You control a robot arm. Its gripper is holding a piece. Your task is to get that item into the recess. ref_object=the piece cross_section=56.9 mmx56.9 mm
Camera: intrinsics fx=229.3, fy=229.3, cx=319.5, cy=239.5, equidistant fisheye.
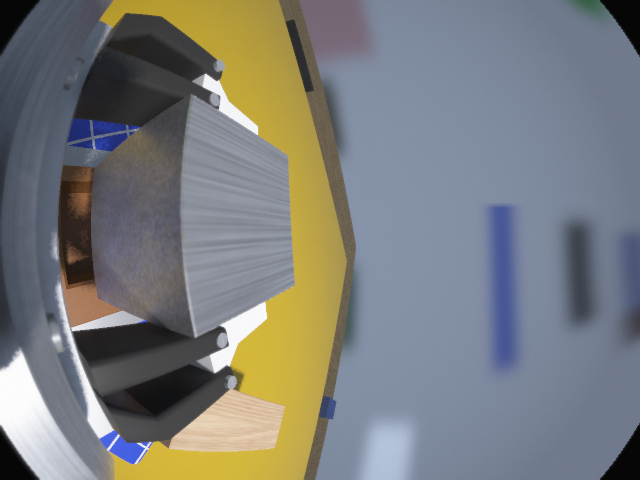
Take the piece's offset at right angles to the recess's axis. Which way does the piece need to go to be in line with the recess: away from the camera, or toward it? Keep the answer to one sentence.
It needs to go toward the camera.

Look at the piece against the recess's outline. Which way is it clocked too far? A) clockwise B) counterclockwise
A

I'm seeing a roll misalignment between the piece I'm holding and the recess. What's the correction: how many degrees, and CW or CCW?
3° CCW

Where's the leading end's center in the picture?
(140,231)

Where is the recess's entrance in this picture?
(102,228)

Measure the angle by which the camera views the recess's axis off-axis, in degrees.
19

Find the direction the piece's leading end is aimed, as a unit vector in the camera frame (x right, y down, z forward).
[-0.95, 0.05, 0.29]

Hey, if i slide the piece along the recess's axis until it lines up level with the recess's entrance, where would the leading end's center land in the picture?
(113,235)

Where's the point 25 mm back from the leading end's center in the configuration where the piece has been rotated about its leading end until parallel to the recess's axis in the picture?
(166,228)
